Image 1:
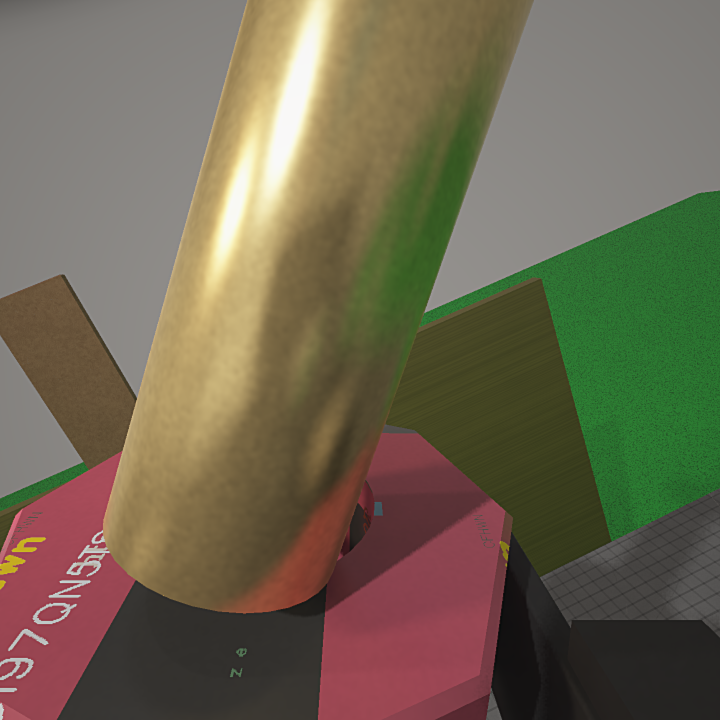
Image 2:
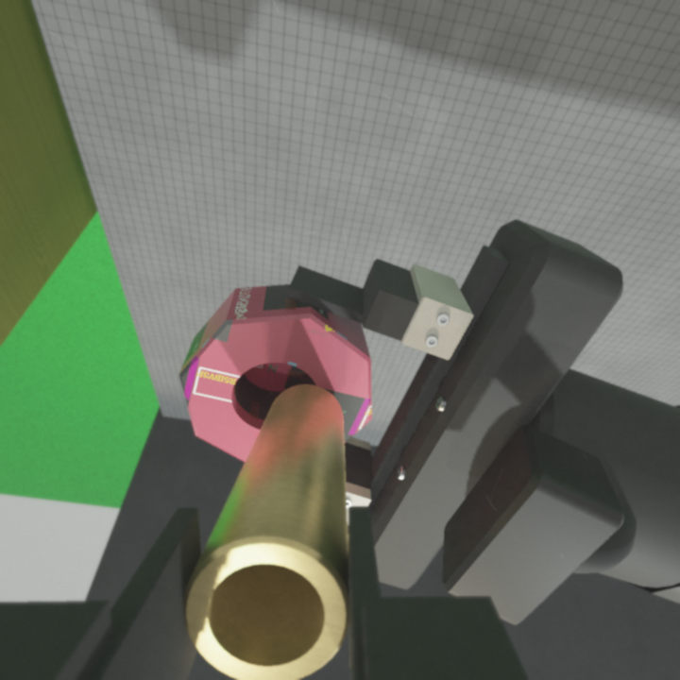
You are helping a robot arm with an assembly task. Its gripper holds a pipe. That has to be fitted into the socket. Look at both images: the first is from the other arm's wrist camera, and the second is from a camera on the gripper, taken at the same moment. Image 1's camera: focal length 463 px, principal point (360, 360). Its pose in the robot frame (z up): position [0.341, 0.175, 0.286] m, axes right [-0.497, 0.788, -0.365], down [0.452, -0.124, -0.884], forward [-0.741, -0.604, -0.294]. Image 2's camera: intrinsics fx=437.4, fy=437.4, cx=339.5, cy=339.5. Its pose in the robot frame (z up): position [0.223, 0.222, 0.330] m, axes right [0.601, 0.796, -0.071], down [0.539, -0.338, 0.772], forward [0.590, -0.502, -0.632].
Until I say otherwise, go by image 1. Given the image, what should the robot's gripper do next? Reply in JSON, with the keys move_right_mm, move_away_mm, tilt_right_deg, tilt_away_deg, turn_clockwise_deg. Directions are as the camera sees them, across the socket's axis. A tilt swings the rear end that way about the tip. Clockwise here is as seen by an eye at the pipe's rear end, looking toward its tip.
{"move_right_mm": 5.2, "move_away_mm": 10.5, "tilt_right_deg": -20, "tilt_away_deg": -7, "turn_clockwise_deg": 0}
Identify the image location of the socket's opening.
(268, 502)
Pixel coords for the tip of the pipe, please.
(227, 530)
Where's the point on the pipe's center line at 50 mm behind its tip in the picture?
(370, 78)
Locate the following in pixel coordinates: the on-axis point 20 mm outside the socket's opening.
(261, 367)
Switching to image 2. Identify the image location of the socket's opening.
(275, 399)
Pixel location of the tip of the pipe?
(306, 420)
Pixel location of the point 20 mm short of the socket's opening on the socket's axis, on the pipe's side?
(272, 440)
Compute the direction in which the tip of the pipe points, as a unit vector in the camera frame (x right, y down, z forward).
[0.00, -0.17, 0.99]
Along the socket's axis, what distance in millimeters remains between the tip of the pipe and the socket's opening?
4.7 mm
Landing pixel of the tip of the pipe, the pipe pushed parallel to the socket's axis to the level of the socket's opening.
(305, 411)
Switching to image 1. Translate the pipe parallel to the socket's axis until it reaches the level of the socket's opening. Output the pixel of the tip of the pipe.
(231, 563)
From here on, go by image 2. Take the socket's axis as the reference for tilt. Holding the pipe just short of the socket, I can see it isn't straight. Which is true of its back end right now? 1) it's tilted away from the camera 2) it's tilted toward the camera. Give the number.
2
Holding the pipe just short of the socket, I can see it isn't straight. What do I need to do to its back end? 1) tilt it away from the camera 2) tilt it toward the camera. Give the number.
1
